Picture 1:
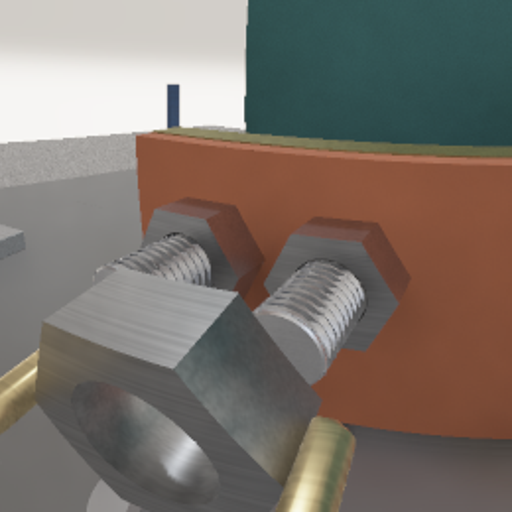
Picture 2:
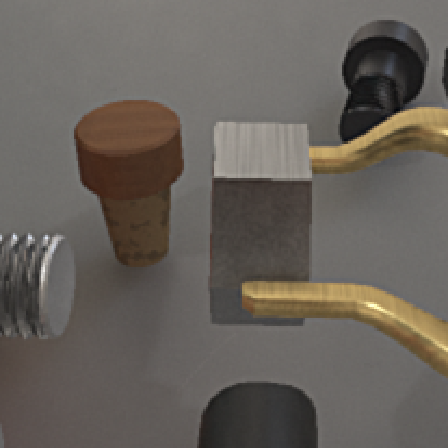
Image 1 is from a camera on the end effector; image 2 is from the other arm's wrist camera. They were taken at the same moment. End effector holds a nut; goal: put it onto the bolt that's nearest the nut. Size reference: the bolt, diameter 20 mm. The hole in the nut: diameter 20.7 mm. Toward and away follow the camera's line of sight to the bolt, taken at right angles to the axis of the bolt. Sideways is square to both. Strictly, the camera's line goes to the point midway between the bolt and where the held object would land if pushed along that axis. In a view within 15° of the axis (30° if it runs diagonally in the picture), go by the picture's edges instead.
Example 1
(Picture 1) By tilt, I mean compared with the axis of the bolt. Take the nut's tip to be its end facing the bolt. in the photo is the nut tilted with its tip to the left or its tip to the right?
left

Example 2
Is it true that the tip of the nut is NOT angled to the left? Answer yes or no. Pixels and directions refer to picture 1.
no

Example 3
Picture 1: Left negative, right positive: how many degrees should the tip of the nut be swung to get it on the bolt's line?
7°

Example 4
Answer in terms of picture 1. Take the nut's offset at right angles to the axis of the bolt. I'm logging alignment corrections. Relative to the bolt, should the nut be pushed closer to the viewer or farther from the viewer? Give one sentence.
It should be pushed farther from the viewer.

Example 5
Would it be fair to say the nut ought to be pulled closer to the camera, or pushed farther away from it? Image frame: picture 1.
pushed

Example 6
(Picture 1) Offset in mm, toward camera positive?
12.3 mm
